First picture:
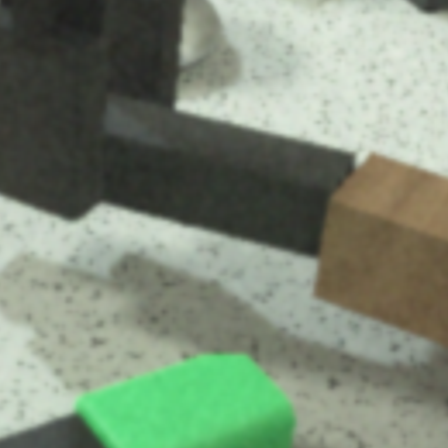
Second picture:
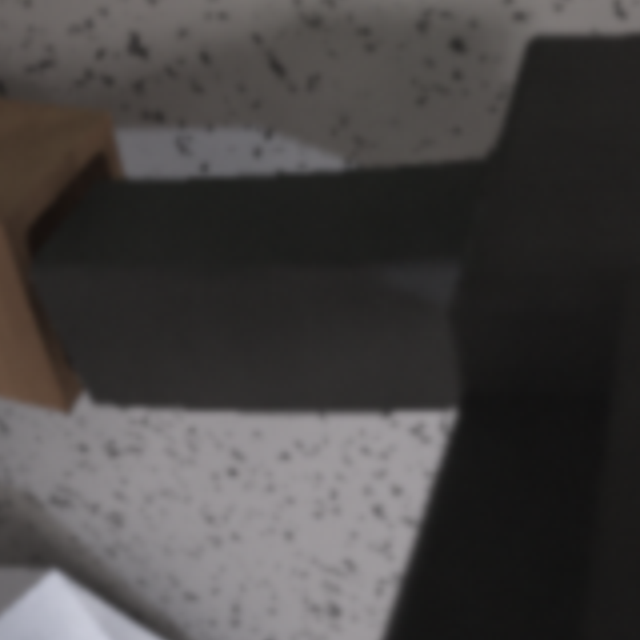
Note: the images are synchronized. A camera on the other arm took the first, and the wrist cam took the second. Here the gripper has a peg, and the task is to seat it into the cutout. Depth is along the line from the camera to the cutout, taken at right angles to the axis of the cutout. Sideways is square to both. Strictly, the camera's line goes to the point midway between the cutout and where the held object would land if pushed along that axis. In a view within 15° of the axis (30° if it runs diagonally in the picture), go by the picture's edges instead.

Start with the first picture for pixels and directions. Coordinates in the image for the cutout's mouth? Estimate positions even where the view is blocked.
(342, 223)
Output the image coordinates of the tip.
(341, 207)
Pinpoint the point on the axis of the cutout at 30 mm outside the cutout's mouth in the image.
(188, 169)
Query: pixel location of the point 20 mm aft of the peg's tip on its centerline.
(232, 179)
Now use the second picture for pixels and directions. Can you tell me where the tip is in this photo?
(94, 290)
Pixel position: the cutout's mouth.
(86, 259)
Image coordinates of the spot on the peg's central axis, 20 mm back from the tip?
(304, 291)
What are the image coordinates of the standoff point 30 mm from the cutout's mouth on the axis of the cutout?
(415, 294)
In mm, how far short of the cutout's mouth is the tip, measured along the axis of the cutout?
1.2 mm
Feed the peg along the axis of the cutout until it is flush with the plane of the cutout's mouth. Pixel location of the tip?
(82, 288)
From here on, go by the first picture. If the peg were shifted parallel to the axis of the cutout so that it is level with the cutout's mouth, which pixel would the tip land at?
(347, 209)
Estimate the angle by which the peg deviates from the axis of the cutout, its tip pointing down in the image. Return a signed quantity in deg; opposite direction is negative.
-5
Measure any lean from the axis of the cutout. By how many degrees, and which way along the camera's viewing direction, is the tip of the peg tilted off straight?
5° away from the camera
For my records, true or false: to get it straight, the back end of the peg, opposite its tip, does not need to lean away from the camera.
False
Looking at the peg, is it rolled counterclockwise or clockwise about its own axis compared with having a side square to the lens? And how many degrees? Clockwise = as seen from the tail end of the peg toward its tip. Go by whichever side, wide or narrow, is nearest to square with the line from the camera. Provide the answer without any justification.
31 degrees clockwise
